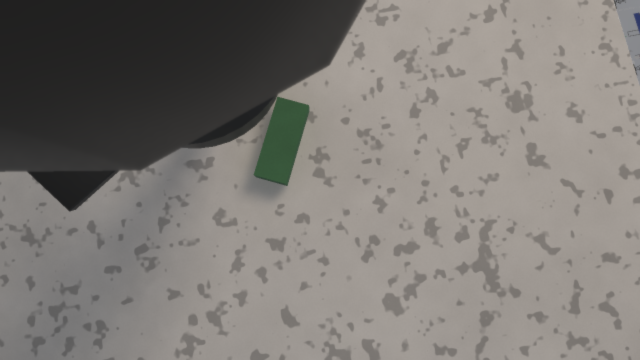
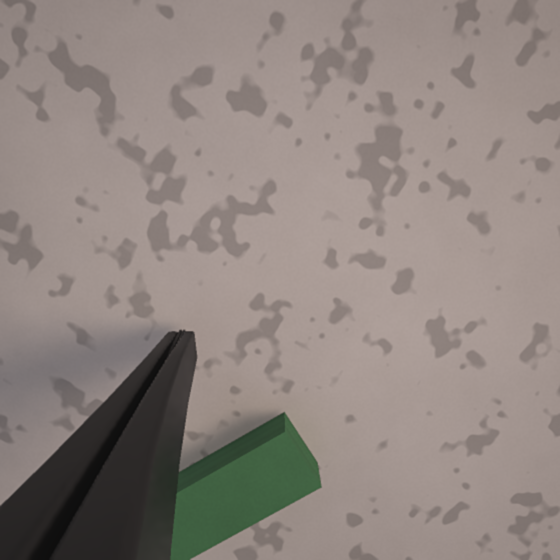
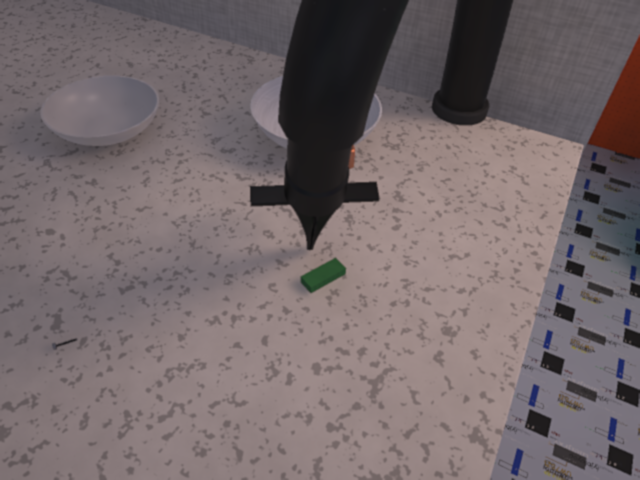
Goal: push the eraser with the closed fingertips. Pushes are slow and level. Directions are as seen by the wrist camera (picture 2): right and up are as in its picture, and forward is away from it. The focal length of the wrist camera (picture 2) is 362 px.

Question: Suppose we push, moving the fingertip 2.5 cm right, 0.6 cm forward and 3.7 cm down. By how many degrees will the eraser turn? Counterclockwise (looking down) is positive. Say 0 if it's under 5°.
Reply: -31
